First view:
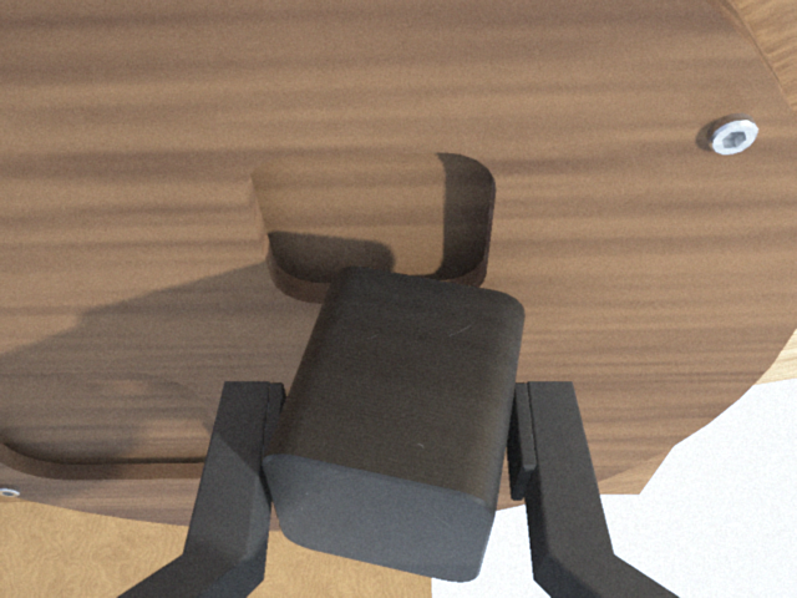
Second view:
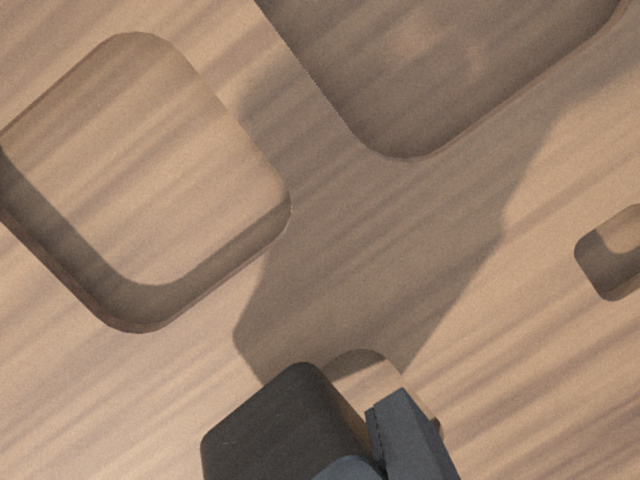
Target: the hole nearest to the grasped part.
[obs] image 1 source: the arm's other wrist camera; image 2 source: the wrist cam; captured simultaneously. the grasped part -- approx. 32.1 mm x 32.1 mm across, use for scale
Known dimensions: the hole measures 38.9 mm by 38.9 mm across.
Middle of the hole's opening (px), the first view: (374, 238)
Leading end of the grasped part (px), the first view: (424, 337)
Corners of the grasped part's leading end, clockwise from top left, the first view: (334, 261), (526, 295), (502, 402), (343, 370)
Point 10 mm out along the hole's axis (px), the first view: (373, 287)
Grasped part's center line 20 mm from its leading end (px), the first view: (399, 436)
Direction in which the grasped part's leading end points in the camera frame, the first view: [0.22, -0.75, 0.63]
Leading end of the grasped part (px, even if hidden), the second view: (290, 442)
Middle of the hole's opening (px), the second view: (350, 432)
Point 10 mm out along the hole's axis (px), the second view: (354, 459)
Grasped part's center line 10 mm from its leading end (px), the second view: (300, 469)
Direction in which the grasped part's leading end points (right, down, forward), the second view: [-0.26, -0.26, 0.93]
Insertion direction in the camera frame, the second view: [-0.03, -0.32, 0.95]
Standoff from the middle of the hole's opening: 1.12 cm
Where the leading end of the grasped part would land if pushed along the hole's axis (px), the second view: (291, 413)
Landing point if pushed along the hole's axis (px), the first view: (423, 285)
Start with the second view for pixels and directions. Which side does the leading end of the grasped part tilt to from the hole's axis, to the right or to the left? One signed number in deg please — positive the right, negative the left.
-13.9
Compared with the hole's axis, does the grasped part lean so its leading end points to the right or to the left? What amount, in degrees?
Left, 13.9 degrees
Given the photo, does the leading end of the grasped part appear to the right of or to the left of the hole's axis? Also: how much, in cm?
Left, 1.46 cm
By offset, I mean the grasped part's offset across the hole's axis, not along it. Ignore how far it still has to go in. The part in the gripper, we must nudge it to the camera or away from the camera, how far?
Away from the camera, 6.7 mm.
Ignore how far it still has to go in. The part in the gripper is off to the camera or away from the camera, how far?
To the camera, 6.7 mm.
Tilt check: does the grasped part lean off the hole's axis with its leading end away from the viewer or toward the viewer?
Away
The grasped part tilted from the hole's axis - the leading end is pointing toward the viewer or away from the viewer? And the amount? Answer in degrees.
Away, 2.4 degrees
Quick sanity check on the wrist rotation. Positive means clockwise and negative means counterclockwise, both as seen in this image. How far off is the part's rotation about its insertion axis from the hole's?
1.8°
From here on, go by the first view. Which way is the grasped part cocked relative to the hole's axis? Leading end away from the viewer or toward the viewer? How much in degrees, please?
Away, 5.8 degrees
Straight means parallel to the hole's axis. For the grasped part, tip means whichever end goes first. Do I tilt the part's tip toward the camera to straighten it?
Yes.
